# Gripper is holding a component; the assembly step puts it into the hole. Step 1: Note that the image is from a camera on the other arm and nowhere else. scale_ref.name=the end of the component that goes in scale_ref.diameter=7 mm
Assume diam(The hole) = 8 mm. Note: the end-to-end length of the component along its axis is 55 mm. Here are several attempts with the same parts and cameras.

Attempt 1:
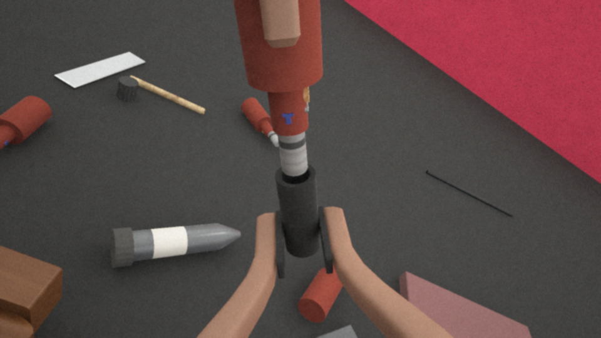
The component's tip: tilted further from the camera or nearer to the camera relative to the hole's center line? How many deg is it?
0°
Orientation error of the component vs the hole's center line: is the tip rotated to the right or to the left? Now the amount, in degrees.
0°
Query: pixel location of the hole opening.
(295, 174)
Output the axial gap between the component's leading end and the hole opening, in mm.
2.0

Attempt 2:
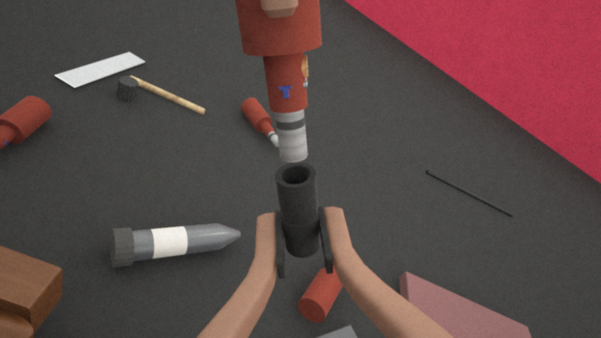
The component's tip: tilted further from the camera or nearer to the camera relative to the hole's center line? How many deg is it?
9° nearer
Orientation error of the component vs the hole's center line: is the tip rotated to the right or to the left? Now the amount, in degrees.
0°
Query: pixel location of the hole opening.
(295, 174)
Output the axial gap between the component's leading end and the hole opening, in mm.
8.5

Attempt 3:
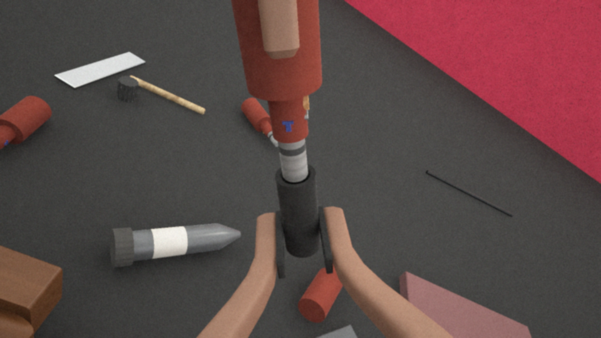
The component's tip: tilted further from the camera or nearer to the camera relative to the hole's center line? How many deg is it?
0°
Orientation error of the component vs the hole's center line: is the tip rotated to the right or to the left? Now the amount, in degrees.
0°
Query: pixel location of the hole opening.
(295, 174)
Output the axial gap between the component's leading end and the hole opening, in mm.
0.2

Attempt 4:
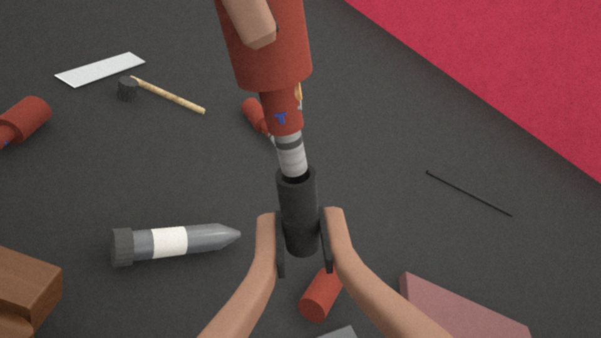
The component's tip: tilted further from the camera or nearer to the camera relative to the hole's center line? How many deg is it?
1° nearer
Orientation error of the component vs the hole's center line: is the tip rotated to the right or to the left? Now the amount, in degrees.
5° right
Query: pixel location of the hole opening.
(295, 174)
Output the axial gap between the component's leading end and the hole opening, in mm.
2.9

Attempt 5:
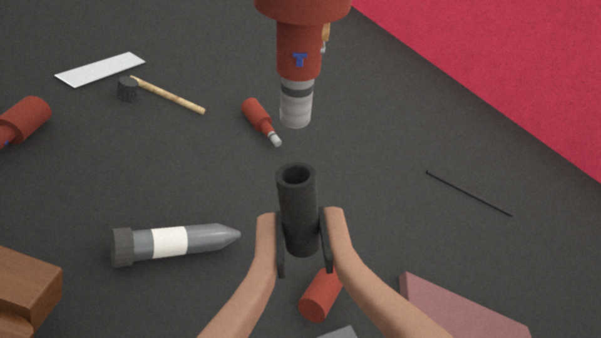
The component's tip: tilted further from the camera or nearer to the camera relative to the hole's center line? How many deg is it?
11° further
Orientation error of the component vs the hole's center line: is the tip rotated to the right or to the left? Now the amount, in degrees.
7° left
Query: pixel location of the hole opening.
(295, 174)
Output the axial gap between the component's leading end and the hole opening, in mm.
19.8

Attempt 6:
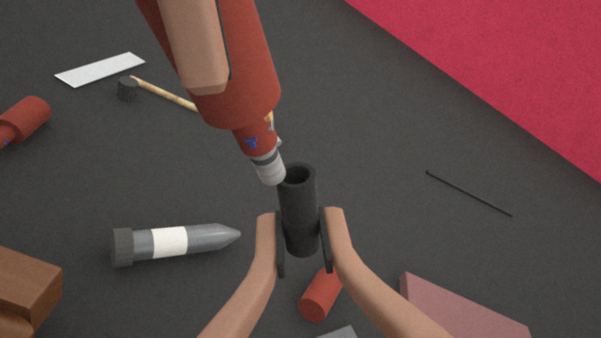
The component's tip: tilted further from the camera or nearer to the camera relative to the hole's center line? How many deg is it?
14° further
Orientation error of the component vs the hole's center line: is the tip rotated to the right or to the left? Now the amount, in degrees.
9° right
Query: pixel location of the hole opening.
(295, 174)
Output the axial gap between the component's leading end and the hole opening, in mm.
3.4

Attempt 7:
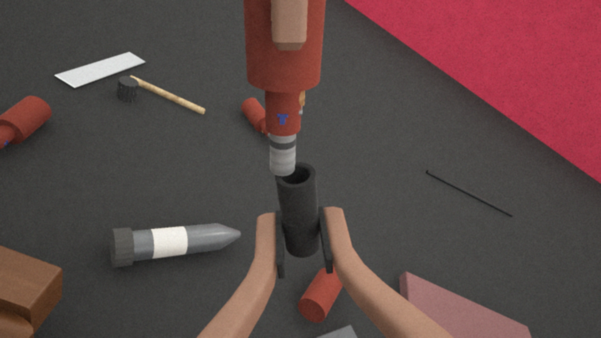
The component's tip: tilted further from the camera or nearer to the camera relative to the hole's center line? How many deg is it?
1° nearer
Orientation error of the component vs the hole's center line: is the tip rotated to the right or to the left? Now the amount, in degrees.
7° left
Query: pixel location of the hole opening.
(295, 174)
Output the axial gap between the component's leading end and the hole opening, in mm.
0.5

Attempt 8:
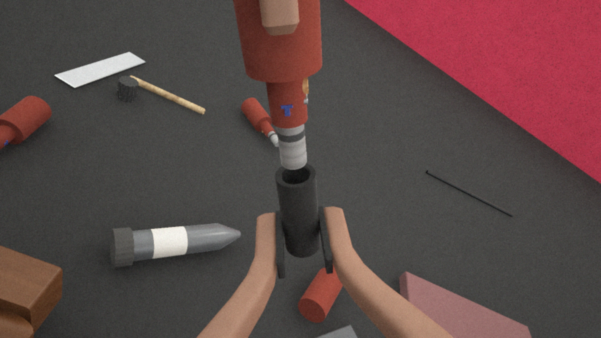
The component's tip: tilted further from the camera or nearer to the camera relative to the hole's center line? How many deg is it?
0°
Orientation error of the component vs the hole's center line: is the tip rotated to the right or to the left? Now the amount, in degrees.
0°
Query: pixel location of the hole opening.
(295, 174)
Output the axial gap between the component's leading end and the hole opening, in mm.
4.2
